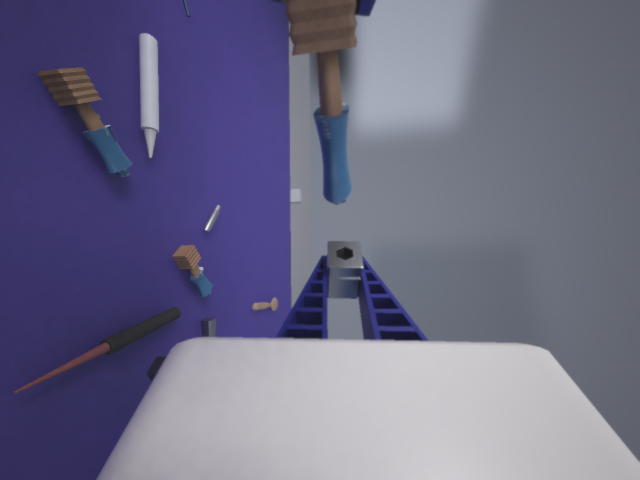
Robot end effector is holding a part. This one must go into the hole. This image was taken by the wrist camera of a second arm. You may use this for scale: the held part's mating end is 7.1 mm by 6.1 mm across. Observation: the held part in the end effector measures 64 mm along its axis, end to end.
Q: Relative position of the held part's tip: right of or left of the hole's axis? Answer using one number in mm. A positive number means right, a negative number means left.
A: -4.3
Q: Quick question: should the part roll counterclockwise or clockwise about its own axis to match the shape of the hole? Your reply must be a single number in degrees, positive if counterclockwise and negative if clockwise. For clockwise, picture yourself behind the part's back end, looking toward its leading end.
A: +6
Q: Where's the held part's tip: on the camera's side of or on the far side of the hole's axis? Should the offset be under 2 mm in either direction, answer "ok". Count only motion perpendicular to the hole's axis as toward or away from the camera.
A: far side
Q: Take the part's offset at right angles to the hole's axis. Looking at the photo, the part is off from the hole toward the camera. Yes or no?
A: No
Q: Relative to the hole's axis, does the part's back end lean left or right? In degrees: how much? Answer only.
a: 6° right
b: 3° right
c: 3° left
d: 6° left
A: d
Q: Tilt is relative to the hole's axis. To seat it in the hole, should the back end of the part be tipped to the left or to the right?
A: right
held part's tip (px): [338, 200]
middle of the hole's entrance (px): [344, 253]
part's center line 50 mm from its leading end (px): [325, 33]
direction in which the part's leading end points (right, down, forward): [0.11, 0.74, 0.67]
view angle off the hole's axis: 45°
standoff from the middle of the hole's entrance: 23.1 mm
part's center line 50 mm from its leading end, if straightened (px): [347, 32]
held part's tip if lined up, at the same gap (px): [348, 209]
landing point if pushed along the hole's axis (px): [335, 243]
